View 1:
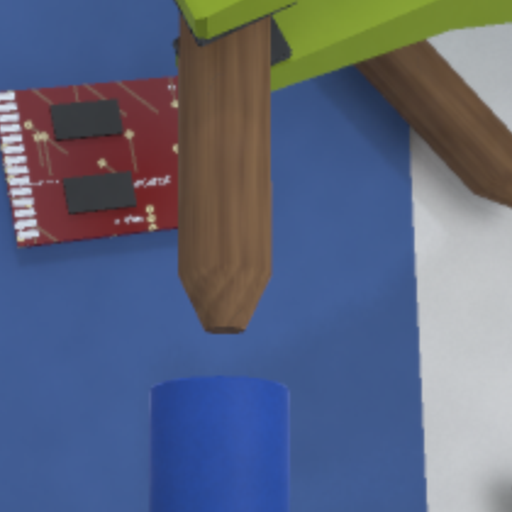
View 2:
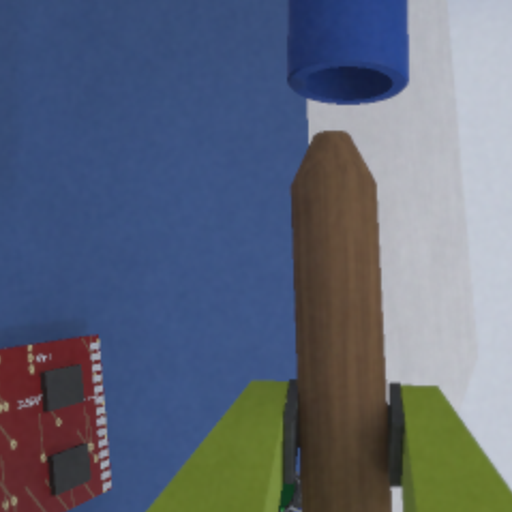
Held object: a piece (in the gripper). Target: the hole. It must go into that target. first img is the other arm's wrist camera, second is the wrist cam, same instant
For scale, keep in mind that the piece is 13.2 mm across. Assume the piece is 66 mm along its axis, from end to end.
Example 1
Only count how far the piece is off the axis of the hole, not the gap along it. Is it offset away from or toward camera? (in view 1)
Away

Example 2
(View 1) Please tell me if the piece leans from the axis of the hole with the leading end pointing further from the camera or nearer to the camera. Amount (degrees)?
Further, 3°
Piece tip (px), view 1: x=224, y=330
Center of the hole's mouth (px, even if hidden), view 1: x=219, y=389
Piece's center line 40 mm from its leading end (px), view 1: x=224, y=57
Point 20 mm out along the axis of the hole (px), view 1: x=219, y=247
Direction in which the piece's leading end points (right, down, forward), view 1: [0.00, 0.99, -0.12]
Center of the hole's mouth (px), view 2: x=348, y=84
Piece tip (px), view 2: x=331, y=136
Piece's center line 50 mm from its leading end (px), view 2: x=345, y=463
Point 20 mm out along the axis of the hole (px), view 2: x=347, y=208
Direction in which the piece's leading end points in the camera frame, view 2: [-0.04, -0.99, 0.16]
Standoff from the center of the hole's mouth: 8.8 mm
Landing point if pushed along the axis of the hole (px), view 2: x=331, y=82
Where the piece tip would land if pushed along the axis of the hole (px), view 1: x=224, y=392

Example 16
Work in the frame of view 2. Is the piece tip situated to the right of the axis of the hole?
No

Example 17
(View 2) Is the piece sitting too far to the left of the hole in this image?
Yes
